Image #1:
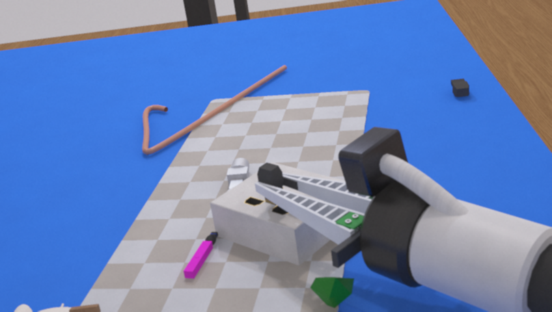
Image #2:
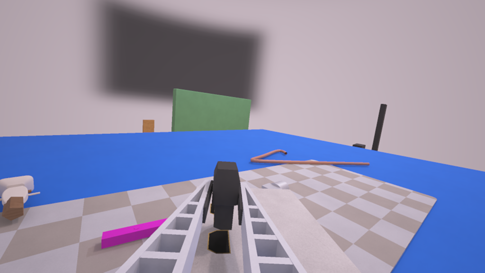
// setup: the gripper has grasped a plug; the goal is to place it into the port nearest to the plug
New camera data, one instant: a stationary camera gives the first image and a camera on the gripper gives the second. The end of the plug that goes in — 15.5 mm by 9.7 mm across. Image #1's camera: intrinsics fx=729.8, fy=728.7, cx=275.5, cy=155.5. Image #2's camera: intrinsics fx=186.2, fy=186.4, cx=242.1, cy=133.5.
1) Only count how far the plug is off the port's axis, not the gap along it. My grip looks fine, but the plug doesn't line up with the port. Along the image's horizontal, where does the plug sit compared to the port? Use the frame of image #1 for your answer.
To the left of it.

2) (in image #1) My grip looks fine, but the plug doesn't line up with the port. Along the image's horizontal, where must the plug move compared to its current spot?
To the right of it.

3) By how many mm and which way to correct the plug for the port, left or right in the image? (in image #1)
5.0 mm right

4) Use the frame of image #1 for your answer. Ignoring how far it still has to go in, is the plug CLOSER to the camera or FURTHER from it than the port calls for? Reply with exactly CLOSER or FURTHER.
FURTHER

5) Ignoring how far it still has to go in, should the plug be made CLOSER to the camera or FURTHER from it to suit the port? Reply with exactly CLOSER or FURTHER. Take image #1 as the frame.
CLOSER

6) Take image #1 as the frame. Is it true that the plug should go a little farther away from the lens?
No
